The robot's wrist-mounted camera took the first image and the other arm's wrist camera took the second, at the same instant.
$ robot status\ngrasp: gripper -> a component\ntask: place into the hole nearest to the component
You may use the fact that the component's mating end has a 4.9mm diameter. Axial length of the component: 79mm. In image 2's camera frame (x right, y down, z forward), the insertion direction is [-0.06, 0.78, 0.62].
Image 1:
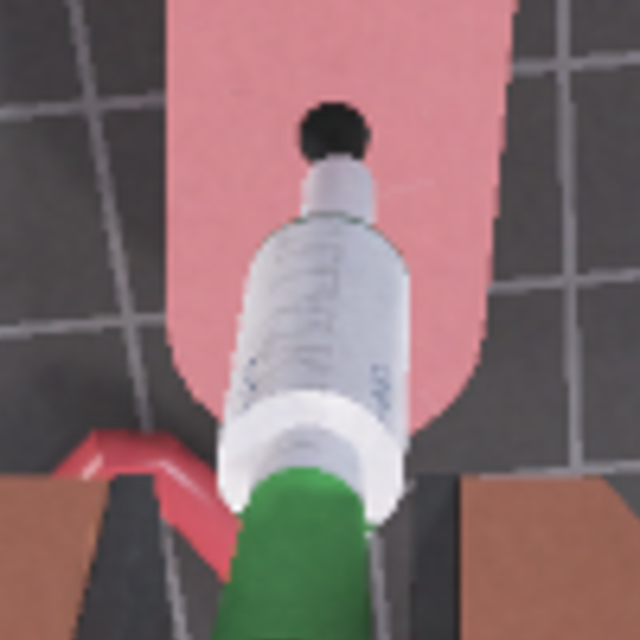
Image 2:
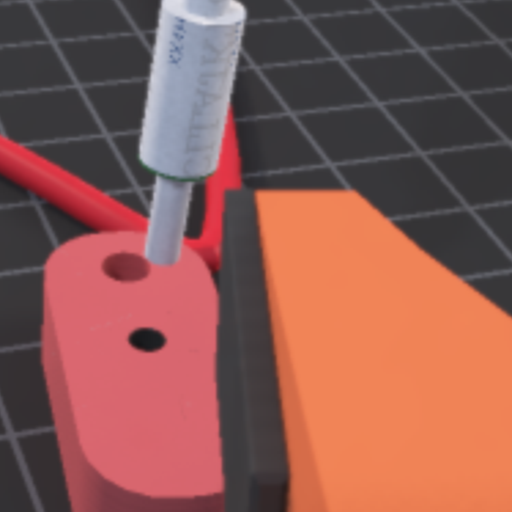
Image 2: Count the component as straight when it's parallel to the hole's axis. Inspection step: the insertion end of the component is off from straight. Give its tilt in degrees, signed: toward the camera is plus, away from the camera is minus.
4°

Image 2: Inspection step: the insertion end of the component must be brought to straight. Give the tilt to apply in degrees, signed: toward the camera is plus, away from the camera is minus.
-4°

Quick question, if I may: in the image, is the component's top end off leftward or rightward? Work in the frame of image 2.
It is off 4° rightward.

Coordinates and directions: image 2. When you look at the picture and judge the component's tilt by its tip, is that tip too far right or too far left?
The tip is too far left.

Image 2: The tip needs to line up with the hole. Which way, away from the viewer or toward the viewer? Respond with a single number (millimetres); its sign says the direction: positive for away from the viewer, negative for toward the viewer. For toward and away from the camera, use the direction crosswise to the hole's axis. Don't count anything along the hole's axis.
3.0

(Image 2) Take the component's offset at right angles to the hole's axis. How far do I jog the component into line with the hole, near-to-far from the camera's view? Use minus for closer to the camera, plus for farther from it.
+3.0 mm
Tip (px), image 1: (340, 187)
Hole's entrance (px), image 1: (333, 137)
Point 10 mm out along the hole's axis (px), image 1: (337, 188)
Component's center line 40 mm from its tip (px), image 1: (306, 504)
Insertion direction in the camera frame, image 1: [-0.08, -0.59, 0.81]
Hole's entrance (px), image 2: (147, 339)
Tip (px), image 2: (161, 256)
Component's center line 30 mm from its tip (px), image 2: (195, 57)
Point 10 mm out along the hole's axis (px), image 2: (152, 285)
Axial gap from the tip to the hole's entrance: 17.3 mm
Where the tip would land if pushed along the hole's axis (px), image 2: (152, 353)
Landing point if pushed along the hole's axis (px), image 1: (332, 97)

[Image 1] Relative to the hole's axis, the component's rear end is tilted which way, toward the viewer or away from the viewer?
Away

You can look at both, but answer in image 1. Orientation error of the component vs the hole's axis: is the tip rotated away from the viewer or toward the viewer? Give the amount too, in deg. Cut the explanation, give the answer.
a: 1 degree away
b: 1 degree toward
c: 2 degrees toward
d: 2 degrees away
c
